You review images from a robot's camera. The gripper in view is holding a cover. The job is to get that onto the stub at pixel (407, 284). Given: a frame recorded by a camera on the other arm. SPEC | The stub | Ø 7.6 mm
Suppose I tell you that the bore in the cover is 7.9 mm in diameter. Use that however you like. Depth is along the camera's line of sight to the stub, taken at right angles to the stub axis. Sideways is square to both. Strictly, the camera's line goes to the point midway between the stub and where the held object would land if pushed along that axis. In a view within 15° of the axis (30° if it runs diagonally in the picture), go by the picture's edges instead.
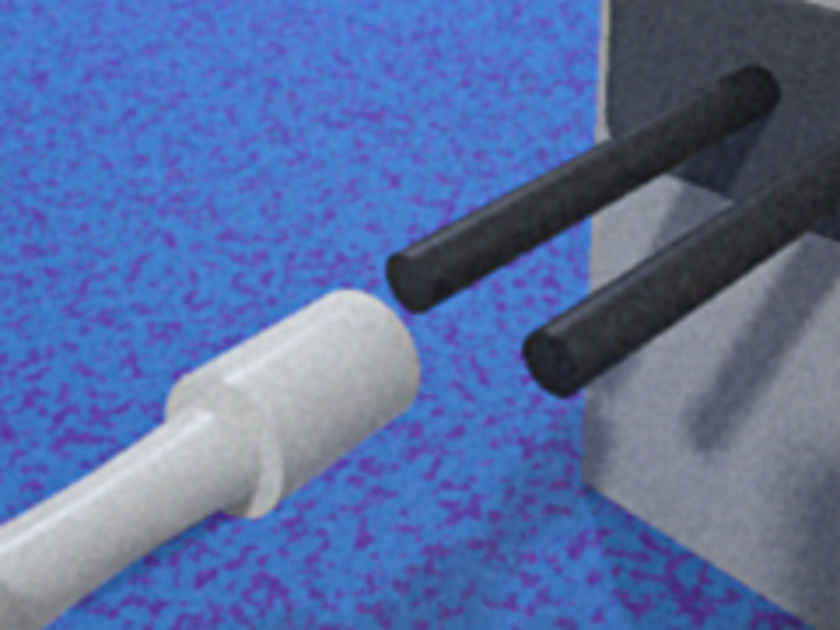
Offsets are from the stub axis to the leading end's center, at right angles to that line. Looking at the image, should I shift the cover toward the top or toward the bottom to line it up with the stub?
Shift it toward the top of the image.

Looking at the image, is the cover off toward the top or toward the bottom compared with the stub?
It's off toward the bottom of the image.

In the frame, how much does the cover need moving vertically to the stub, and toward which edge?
4.4 mm, toward the top edge

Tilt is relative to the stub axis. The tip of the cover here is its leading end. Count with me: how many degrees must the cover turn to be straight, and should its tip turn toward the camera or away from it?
14 degrees, toward the camera.

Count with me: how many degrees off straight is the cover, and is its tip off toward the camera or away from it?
14 degrees, away from the camera.

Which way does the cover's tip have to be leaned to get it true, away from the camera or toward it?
Toward

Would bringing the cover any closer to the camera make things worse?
No
